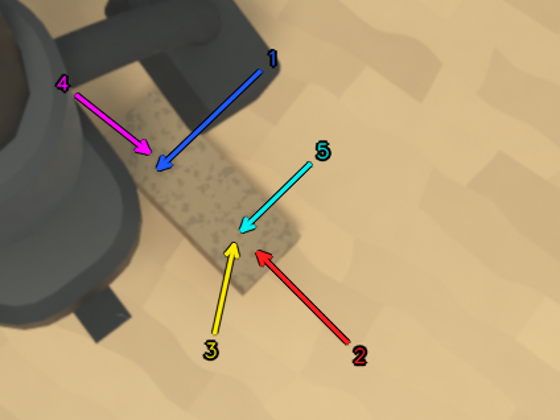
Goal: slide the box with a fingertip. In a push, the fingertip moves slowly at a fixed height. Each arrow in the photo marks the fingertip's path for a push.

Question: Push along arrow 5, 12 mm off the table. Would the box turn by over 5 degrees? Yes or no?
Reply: Yes
